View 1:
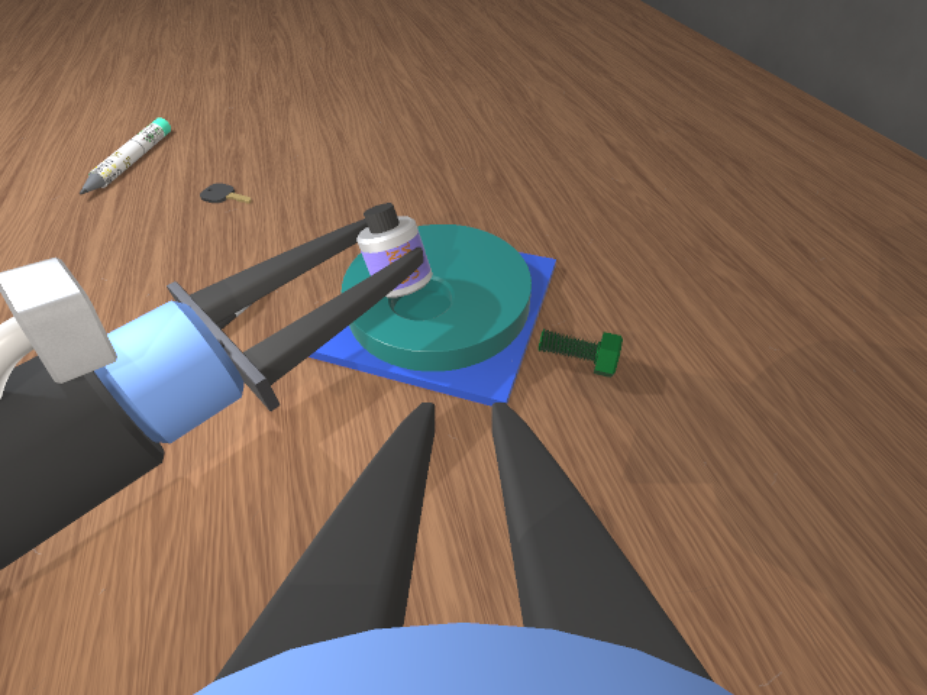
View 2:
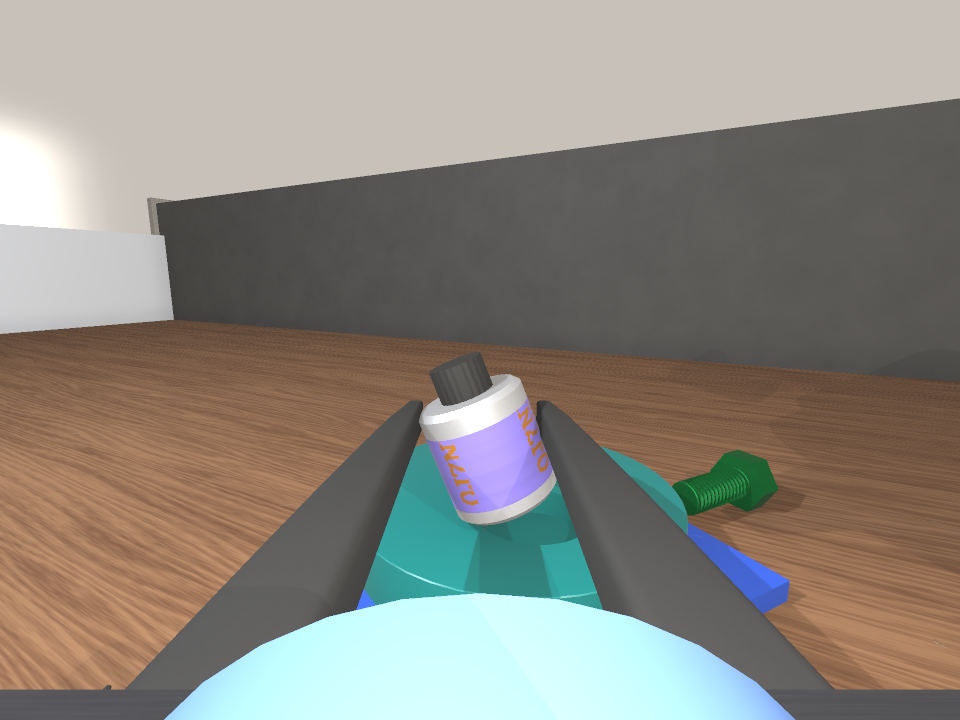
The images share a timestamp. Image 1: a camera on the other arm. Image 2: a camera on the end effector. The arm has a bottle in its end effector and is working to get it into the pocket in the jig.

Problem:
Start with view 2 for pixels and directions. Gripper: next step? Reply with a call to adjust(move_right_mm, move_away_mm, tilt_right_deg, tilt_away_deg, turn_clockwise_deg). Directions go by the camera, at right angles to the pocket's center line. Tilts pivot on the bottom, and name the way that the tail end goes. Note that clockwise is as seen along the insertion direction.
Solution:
adjust(8.9, 5.6, 21, 1, 0)
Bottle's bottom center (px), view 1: (405, 284)
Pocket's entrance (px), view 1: (421, 296)
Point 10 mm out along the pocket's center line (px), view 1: (420, 285)
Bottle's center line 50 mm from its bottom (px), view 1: (379, 212)
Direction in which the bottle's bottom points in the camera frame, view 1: [0.26, 0.82, 0.51]
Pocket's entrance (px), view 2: (532, 509)
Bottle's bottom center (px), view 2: (508, 495)
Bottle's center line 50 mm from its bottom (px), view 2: (456, 368)
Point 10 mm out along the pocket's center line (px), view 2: (532, 484)
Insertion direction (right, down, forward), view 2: [0.00, 0.99, 0.17]
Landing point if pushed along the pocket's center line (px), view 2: (508, 516)
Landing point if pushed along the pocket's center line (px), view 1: (406, 293)

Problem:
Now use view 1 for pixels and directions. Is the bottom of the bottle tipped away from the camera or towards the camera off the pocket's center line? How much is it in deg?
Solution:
Towards, 18.4°

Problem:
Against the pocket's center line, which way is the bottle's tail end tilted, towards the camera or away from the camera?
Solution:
Away
